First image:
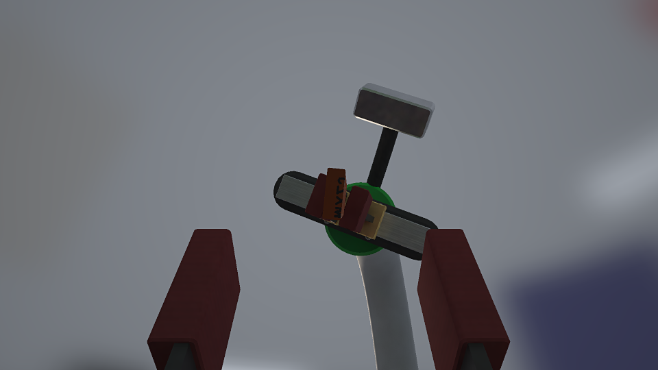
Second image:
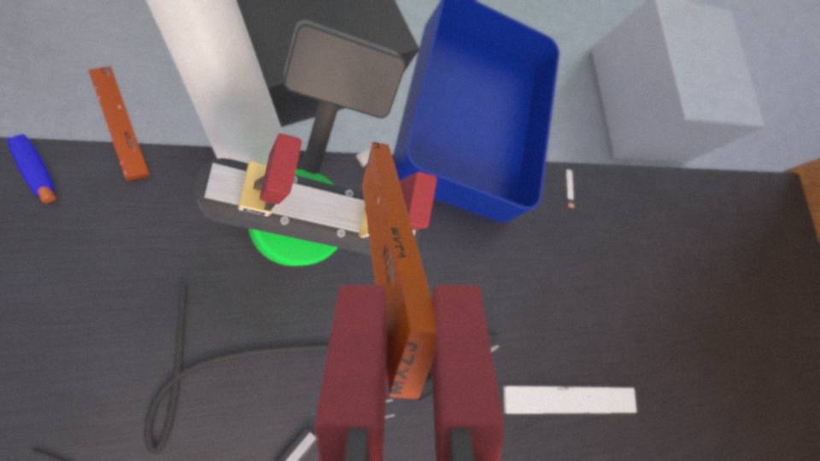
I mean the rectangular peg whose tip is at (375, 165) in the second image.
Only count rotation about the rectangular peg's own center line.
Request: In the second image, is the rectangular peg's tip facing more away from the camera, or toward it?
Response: away
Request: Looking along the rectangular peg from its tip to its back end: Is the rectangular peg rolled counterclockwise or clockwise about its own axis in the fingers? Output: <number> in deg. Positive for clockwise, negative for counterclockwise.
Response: -15
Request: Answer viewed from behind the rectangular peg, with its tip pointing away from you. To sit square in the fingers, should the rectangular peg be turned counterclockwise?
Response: yes
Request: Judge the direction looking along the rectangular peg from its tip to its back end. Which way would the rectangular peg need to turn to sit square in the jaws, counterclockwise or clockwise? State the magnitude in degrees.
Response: clockwise, 15°
